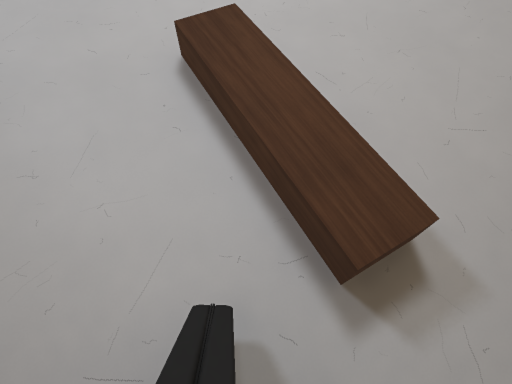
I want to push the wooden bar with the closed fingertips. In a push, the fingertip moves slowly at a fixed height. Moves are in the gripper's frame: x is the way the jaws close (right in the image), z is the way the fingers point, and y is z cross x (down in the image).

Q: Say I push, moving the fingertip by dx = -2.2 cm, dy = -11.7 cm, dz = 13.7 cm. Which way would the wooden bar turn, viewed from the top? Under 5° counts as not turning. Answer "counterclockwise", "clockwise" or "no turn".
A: clockwise

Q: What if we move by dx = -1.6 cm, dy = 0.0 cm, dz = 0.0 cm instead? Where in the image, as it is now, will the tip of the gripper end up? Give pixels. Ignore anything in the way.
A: (171, 310)

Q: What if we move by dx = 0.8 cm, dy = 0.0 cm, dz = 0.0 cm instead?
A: (233, 311)

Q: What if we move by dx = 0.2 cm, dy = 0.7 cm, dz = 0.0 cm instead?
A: (218, 325)

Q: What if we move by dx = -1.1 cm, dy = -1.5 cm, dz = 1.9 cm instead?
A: (192, 251)
